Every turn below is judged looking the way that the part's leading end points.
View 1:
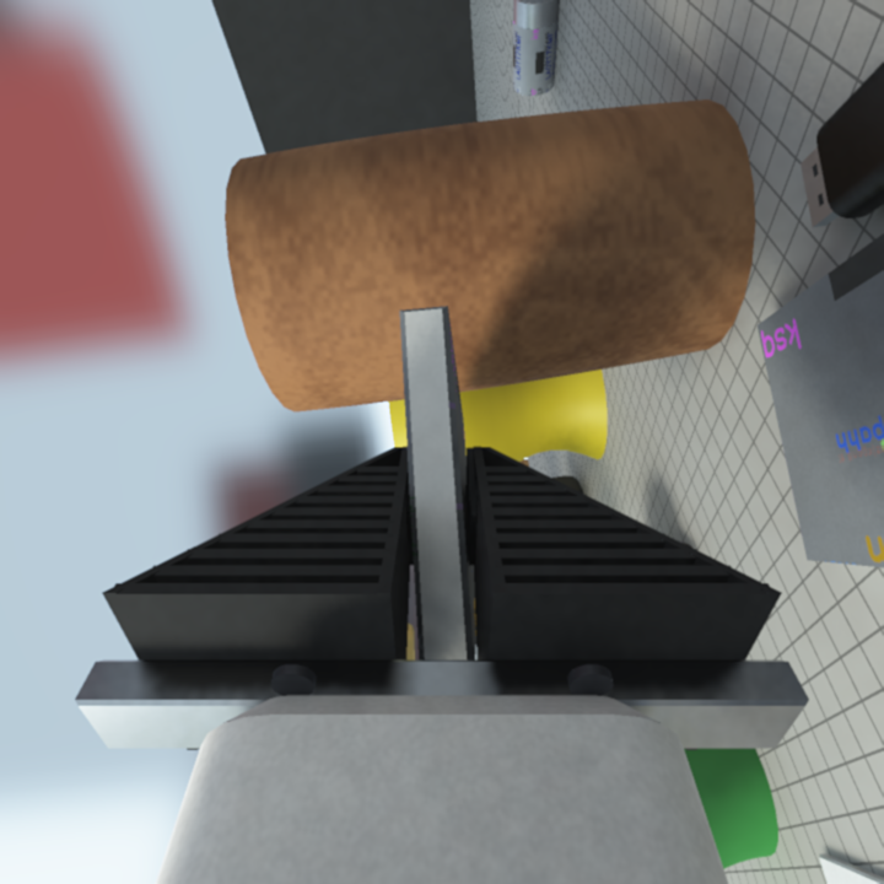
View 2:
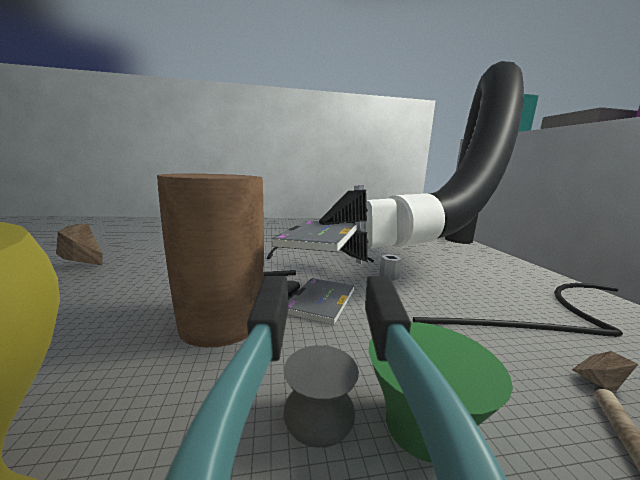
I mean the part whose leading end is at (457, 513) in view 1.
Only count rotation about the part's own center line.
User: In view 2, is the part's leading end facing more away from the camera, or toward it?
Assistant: toward
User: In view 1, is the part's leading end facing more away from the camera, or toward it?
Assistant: away
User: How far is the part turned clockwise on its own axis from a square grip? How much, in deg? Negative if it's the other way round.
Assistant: -4
